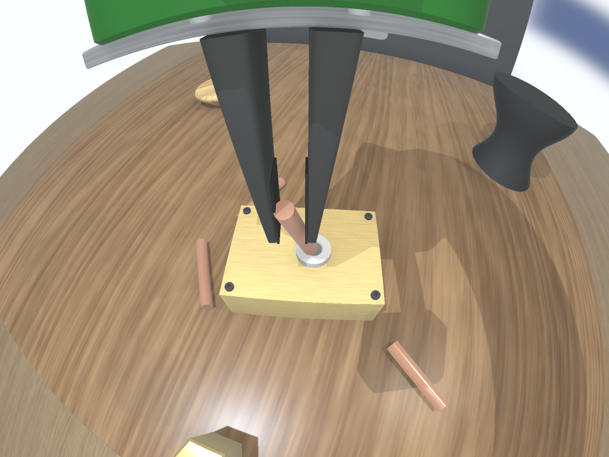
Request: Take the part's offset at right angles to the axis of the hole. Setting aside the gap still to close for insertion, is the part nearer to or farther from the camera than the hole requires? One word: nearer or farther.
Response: nearer
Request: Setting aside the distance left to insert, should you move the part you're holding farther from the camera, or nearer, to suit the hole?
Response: Farther
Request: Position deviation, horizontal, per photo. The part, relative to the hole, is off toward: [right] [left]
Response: Left
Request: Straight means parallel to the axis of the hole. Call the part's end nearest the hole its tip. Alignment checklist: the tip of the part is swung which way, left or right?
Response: right
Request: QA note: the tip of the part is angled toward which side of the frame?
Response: Right
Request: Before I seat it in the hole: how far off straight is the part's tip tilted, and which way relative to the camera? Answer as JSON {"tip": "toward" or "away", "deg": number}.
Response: {"tip": "away", "deg": 18}
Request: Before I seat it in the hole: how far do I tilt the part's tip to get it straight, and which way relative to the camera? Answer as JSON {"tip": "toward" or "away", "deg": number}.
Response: {"tip": "toward", "deg": 18}
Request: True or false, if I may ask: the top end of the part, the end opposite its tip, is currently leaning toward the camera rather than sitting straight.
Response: True
